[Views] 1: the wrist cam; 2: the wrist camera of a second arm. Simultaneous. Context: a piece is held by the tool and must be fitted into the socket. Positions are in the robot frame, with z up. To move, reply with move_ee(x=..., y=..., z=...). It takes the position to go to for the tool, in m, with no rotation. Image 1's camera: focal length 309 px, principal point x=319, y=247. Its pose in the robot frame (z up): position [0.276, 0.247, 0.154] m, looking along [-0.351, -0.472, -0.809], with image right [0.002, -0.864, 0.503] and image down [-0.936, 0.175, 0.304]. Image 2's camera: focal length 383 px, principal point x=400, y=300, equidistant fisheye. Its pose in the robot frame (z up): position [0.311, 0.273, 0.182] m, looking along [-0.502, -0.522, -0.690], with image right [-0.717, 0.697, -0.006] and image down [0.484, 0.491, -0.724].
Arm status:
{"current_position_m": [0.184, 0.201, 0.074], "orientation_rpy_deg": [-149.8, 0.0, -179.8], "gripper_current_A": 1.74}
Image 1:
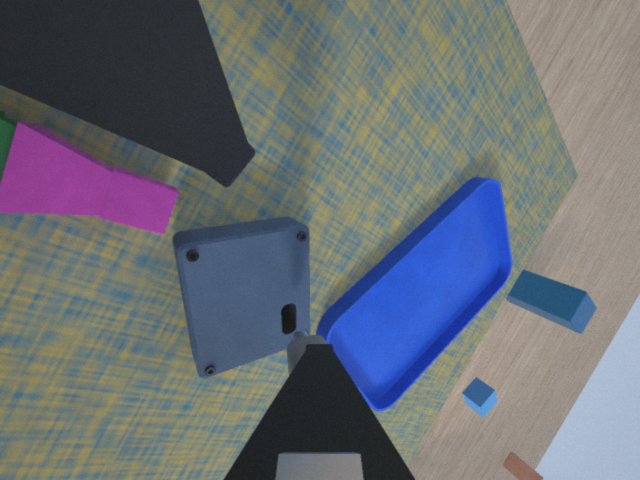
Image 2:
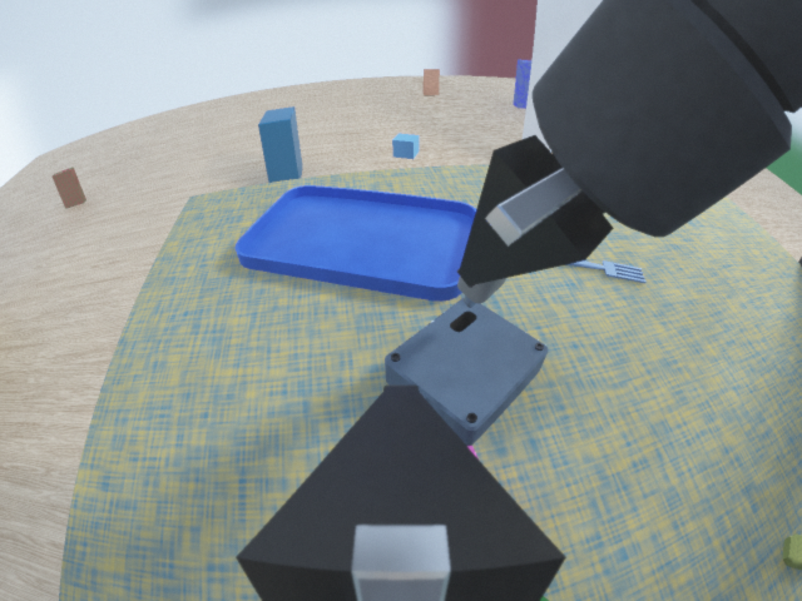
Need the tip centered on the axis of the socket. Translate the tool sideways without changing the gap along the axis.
move_ee(x=0.186, y=0.198, z=0.074)
